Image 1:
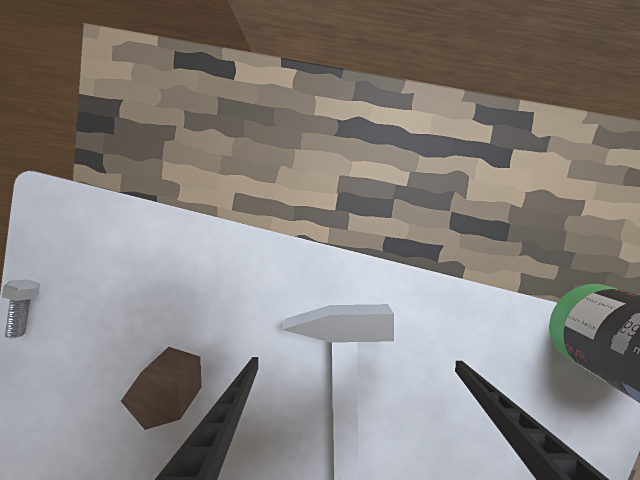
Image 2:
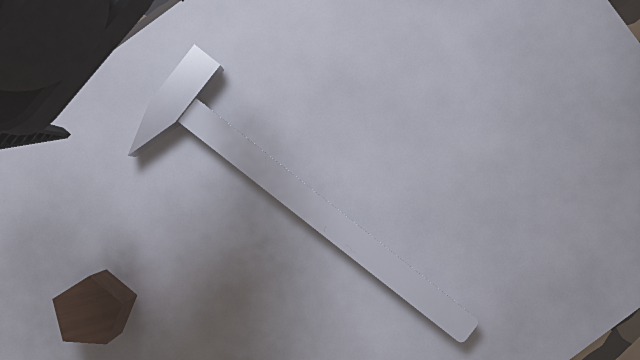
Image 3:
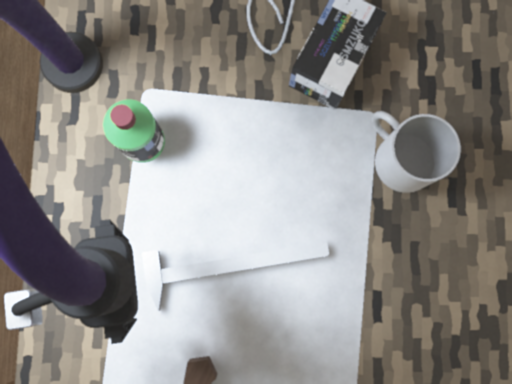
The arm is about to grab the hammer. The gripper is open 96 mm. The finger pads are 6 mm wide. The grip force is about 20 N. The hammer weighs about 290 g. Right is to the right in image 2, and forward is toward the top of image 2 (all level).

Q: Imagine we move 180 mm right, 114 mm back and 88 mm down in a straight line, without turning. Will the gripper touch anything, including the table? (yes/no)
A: no
